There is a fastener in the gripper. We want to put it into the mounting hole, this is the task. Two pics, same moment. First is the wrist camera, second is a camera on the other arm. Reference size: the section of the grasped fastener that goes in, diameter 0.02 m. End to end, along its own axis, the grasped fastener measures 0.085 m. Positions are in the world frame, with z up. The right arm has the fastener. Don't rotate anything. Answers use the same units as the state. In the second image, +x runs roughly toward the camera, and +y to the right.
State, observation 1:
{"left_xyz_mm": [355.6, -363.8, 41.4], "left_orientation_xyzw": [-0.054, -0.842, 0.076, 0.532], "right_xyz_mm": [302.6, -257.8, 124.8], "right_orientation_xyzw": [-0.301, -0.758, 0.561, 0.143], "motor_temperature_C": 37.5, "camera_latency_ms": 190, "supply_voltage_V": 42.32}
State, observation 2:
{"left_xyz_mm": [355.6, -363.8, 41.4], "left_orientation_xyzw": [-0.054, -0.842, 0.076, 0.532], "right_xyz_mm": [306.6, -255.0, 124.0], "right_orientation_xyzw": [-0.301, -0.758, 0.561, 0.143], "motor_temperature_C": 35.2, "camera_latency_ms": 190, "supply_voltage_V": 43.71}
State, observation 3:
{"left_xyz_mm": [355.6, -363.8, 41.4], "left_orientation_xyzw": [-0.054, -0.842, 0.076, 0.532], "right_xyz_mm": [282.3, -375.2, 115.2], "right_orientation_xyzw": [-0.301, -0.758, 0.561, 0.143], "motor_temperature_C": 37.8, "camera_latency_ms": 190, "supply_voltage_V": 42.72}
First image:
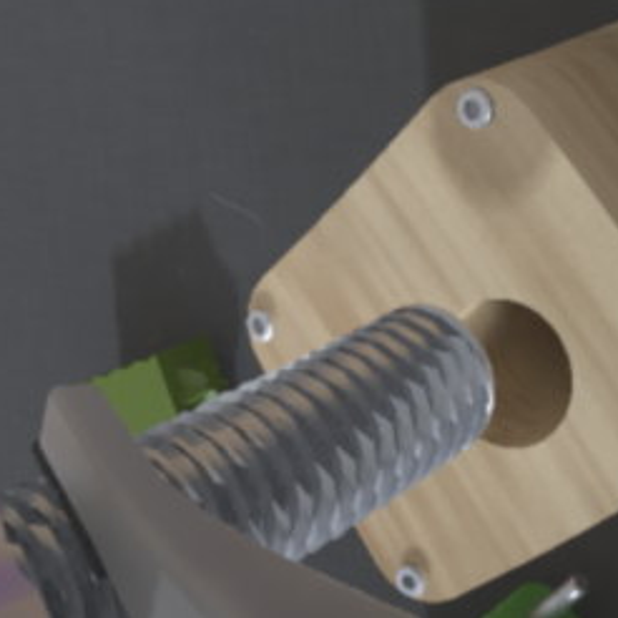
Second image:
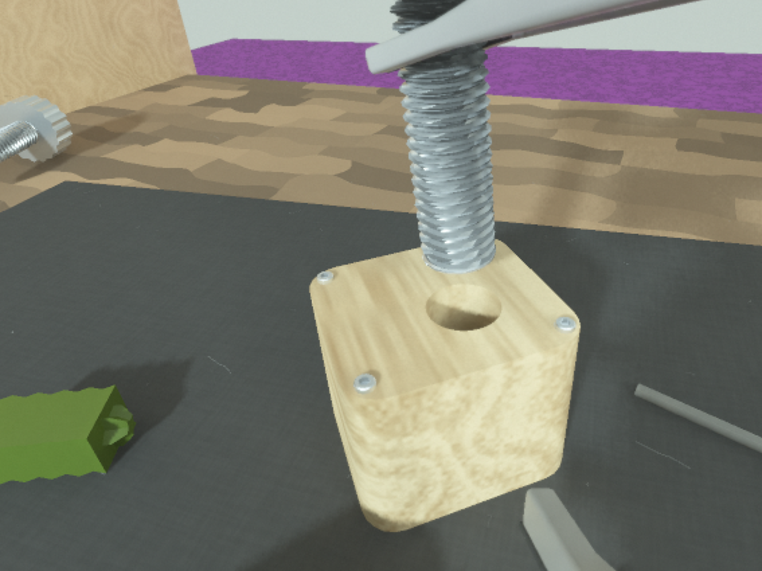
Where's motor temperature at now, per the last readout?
37.8 C

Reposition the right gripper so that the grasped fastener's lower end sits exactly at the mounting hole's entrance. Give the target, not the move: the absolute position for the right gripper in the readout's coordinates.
[287.4, -374.9, 101.9]
